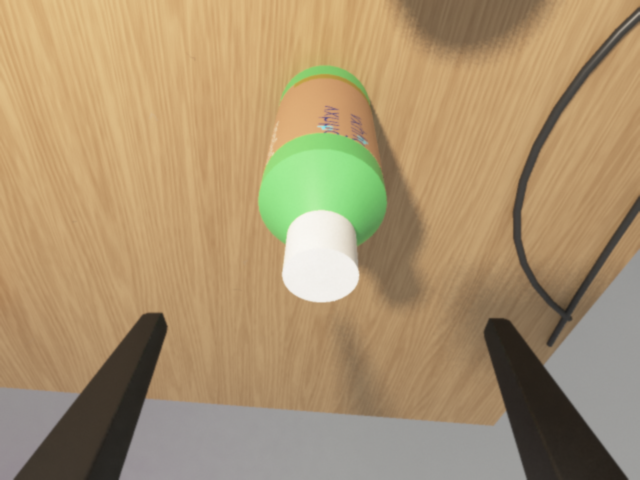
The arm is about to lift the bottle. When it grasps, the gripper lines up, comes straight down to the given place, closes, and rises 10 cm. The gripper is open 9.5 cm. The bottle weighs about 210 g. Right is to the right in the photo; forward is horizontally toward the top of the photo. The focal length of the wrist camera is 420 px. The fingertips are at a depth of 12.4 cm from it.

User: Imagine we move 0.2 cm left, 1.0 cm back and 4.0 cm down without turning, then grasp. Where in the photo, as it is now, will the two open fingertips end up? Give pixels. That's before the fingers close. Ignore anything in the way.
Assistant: (197, 253) and (445, 257)

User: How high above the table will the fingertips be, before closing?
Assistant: 13.5 cm

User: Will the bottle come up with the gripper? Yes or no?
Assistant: Yes
